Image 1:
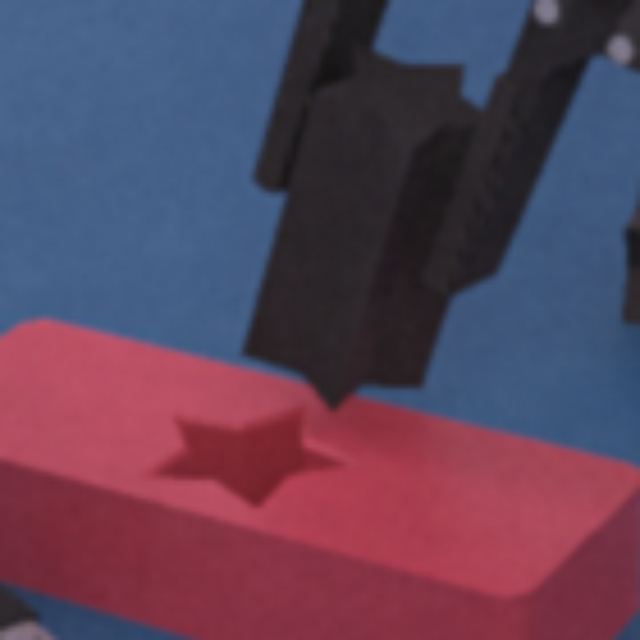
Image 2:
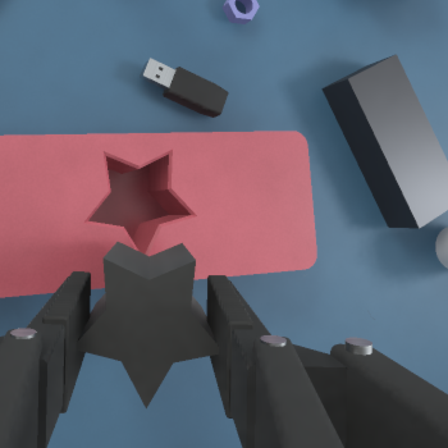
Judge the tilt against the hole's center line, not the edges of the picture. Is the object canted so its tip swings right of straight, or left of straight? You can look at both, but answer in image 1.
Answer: Left
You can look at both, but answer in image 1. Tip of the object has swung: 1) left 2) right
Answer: 1
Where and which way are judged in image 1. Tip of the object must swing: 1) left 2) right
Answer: 2
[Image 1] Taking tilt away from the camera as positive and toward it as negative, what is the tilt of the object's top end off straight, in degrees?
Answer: -9°
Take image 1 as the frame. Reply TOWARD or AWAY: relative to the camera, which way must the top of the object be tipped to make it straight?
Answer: AWAY
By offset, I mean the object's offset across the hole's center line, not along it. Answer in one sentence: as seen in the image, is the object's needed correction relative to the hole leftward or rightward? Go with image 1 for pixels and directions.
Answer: Its needed correction is leftward.
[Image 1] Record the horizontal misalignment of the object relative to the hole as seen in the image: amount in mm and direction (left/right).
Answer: 16 mm right
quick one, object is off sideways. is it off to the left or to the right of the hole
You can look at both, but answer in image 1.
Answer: to the right
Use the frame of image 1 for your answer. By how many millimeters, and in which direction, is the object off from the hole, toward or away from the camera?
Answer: 24 mm away from the camera
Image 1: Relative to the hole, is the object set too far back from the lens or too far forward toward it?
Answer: Too far back from the lens, 24 mm.
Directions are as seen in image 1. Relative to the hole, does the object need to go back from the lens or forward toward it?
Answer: Forward toward the lens, 24 mm.
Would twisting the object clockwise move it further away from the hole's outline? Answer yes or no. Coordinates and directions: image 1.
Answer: Yes
